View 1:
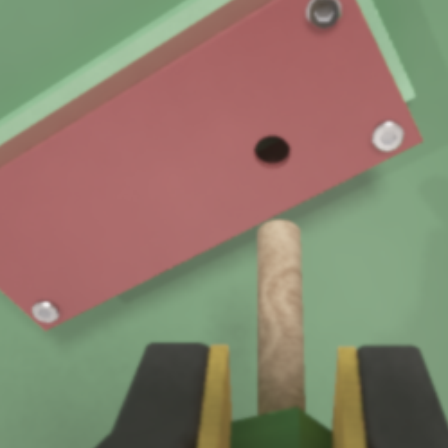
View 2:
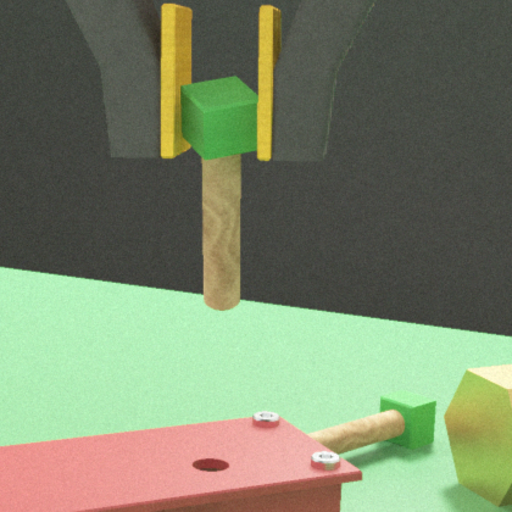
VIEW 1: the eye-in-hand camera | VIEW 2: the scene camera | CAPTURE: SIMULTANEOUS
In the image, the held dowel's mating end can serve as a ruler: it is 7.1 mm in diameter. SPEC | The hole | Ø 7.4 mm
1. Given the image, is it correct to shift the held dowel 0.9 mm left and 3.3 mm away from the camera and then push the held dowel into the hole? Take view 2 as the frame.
No. That move goes the wrong way. Tilt the held dowel's rear end 2 deg right and 19 deg away from the camera, pivoting on its leading end. Shift the held dowel 0.9 mm left and 3.3 mm toward the camera. Then slide it straight in.
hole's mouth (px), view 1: [272, 152]
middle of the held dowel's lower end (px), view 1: [279, 231]
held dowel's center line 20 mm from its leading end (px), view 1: [280, 337]
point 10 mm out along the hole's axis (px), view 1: [273, 178]
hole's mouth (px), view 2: [210, 465]
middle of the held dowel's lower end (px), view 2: [222, 302]
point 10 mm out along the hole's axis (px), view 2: [212, 416]
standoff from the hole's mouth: 32.2 mm
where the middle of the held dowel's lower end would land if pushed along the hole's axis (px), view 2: [215, 459]
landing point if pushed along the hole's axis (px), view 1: [275, 136]
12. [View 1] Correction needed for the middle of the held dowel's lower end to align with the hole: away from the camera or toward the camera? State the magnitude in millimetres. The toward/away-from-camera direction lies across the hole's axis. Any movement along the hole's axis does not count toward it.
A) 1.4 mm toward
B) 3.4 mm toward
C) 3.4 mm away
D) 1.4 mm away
C
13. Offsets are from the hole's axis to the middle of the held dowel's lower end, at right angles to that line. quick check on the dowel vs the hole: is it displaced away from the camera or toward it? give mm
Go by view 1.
toward the camera, 3.4 mm
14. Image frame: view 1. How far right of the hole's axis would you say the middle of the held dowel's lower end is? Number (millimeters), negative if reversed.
+0.7
